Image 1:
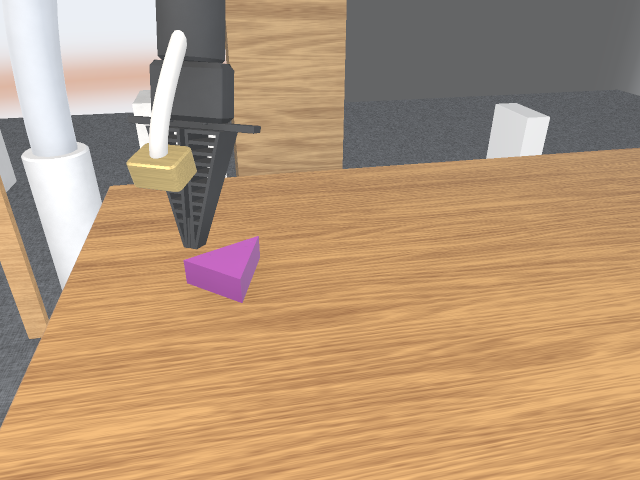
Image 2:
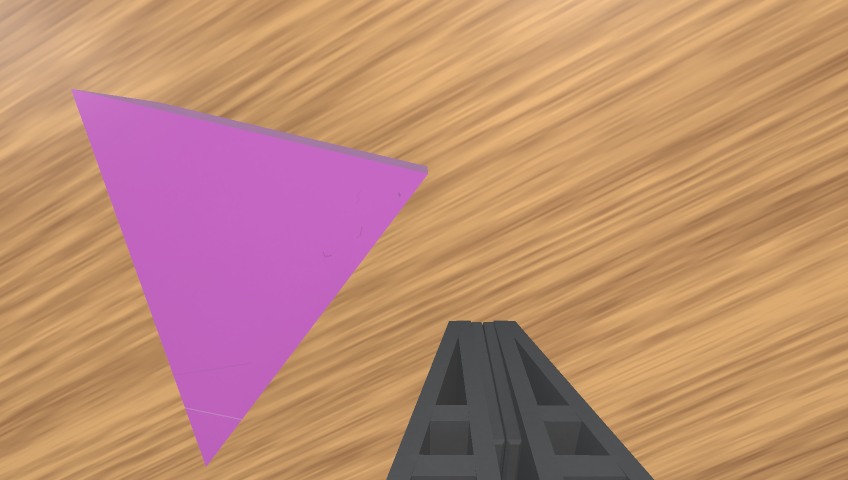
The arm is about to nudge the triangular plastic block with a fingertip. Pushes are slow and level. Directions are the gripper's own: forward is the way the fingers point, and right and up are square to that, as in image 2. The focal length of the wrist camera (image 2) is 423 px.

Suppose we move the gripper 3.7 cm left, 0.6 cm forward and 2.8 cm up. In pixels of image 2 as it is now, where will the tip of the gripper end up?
(304, 224)

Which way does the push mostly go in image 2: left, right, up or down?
left

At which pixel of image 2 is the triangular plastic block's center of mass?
(260, 243)

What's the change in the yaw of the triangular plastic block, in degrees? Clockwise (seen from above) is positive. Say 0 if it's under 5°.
-32
